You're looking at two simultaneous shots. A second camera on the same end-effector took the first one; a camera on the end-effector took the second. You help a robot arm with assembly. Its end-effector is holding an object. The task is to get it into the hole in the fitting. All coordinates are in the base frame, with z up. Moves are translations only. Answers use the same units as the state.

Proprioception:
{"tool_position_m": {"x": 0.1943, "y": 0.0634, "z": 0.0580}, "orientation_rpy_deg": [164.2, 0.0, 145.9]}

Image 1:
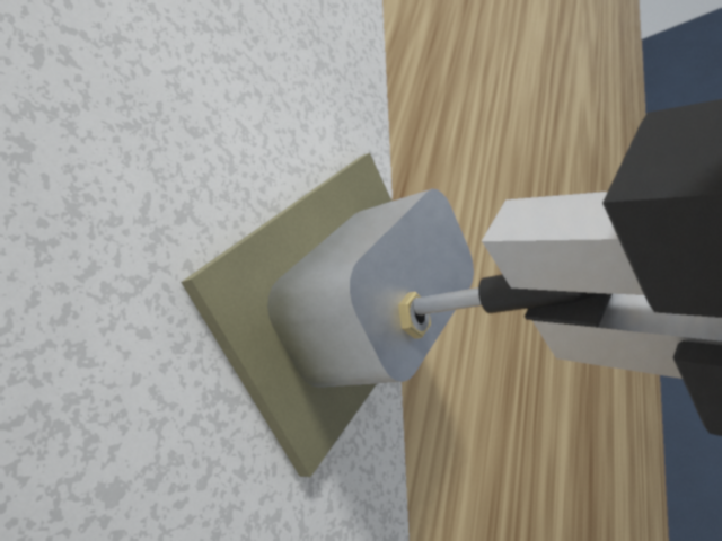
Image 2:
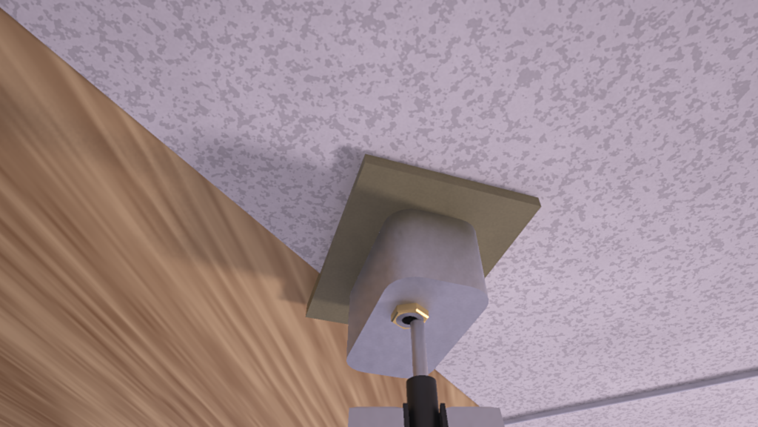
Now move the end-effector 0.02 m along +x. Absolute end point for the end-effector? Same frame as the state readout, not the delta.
{"x": 0.2143, "y": 0.0634, "z": 0.0580}
